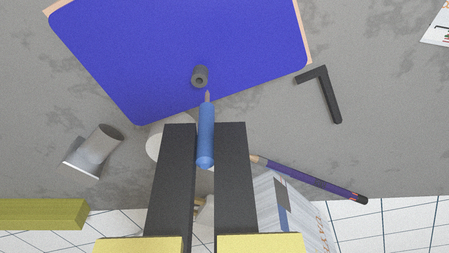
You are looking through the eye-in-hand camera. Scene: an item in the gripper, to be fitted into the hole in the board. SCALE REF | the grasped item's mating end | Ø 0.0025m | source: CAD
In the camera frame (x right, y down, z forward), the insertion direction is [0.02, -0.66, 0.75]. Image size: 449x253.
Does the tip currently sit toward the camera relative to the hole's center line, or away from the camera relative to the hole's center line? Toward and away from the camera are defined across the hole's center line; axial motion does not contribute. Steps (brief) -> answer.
Tip at (207, 89), hole at (199, 80)
Gap along the axis ≈ 10.8 mm
Pushed straight in, it lands at (208, 79)
Its miss has a component of 3.1 px toward the camera
Scale that way ≈ 1.53 px/mm
Offset = 3.1 / 1.53 = 2.0 mm
Final answer: toward
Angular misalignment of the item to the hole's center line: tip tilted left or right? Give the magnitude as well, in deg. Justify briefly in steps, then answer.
Tip at (207, 89)
50 mm back along its center line: (205, 162)
If it were straight, that would be at (199, 160)
The difference has a component of 5.9 px right
At about 2.52 px/mm, that's 5.9 / 2.52 = 2.3 mm
Its rear end leans asin(2.3 / 50) = 3° that way, so its tip points left
Final answer: left, 3°
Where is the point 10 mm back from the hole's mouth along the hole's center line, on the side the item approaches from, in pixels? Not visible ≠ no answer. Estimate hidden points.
(197, 90)
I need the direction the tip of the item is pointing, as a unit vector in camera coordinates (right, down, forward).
[-0.03, -0.68, 0.73]
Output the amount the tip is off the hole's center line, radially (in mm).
5.5 mm
